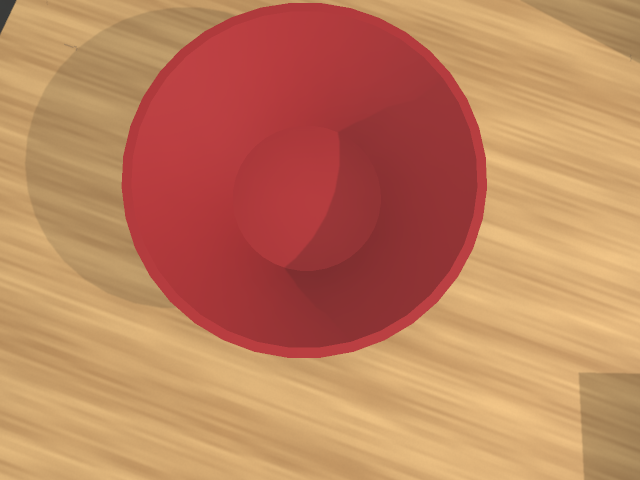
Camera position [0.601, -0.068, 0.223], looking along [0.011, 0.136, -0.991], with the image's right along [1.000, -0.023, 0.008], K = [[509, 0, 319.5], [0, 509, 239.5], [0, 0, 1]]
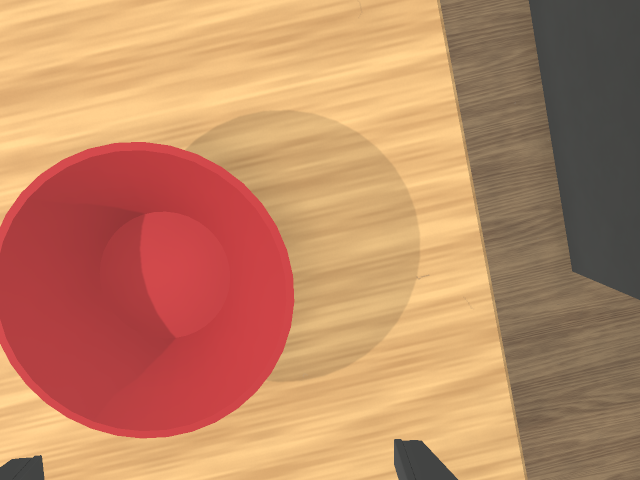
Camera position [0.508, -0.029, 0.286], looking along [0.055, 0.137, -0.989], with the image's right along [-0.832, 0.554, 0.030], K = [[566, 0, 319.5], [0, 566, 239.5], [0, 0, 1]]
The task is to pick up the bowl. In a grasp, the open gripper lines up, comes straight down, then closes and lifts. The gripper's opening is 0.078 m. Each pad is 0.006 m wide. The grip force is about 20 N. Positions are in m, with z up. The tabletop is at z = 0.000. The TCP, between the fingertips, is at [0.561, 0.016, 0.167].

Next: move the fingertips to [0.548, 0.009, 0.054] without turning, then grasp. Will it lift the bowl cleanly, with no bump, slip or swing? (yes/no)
no

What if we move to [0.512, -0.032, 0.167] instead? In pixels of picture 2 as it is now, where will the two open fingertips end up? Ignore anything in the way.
[89, 165] and [465, 153]

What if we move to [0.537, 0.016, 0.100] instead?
[189, 323] and [419, 314]
